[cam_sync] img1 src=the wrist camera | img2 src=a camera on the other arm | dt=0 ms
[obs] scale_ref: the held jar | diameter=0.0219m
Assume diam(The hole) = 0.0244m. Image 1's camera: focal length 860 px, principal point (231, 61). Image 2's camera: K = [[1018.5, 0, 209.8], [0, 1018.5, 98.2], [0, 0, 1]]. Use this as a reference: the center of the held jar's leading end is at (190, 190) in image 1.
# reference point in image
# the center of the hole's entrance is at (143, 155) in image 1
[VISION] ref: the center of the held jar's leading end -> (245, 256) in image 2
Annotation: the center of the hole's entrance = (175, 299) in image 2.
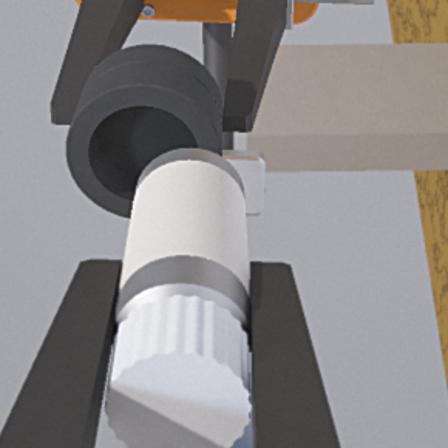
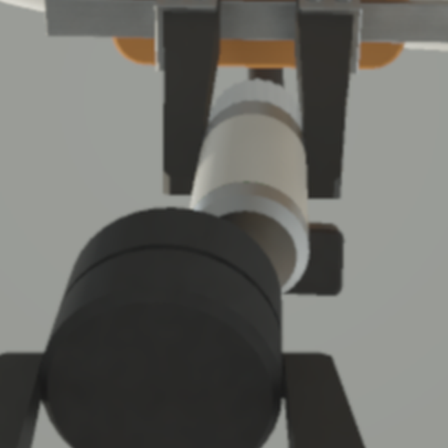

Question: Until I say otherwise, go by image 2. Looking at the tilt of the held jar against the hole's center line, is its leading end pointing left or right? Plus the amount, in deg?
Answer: Left, 1°

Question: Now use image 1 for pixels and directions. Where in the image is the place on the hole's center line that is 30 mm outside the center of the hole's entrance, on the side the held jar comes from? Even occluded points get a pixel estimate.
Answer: (128, 235)

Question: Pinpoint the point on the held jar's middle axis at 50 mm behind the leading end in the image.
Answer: (180, 366)

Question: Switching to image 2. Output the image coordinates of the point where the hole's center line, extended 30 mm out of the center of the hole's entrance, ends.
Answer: (189, 209)

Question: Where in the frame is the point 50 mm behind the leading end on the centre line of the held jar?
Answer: (254, 137)

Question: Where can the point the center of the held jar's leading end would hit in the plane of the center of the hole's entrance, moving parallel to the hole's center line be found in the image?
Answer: (243, 304)

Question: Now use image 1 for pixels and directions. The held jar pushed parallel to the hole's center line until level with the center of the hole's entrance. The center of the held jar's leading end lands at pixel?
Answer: (193, 154)
